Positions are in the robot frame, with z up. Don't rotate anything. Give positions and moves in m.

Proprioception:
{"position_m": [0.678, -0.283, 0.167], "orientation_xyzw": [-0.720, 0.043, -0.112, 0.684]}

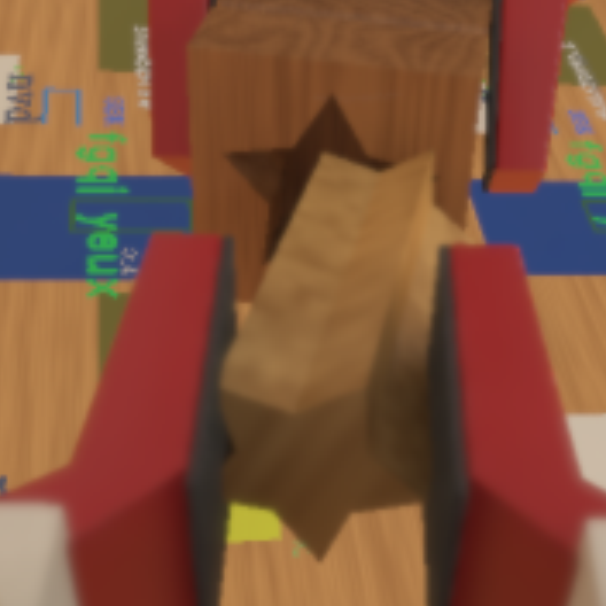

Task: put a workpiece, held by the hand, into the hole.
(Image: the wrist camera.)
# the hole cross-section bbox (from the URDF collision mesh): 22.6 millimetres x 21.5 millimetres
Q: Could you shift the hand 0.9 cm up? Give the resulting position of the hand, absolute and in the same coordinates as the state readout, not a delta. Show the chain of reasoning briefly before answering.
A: Now at [0.678, -0.283, 0.167]
Move by [0.000, 0.000, 0.009]
x: 0.678 + 0.000 = 0.678
y: -0.283 + 0.000 = -0.283
z: 0.167 + 0.009 = 0.176
Answer: [0.678, -0.283, 0.176]
